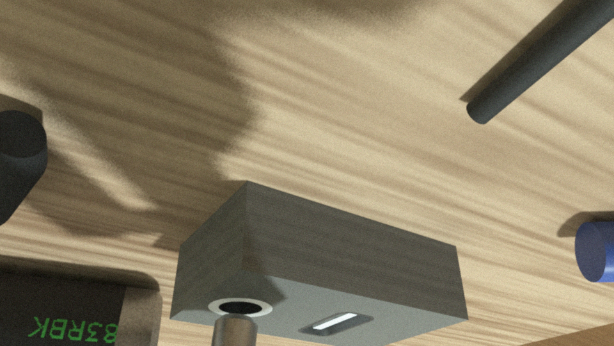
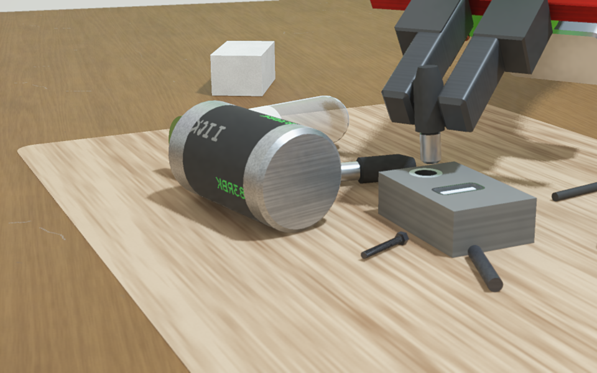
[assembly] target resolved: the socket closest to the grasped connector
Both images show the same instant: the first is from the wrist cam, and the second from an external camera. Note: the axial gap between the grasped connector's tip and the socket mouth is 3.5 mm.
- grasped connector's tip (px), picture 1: (237, 317)
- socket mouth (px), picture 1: (240, 307)
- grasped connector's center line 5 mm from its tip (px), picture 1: (233, 342)
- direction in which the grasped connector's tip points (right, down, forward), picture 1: [0.07, -0.85, 0.52]
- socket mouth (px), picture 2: (425, 172)
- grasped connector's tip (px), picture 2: (431, 162)
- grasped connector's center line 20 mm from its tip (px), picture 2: (429, 116)
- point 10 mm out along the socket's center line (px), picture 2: (426, 149)
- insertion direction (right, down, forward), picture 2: [0.01, 0.96, 0.29]
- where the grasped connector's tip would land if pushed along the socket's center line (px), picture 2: (430, 170)
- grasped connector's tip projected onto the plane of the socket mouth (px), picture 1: (238, 301)
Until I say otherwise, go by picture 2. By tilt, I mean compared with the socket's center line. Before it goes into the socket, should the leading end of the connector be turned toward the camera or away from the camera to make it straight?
away
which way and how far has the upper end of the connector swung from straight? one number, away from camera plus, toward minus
+2°
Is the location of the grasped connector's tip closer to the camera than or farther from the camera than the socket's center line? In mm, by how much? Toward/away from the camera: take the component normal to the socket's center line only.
4.1 mm farther
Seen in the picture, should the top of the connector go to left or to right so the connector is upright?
right
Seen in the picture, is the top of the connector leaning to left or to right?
left
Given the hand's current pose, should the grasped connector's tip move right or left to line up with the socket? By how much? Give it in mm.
2.1 mm left
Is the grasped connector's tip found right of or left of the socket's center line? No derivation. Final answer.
right
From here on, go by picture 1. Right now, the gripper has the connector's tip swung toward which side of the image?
Right
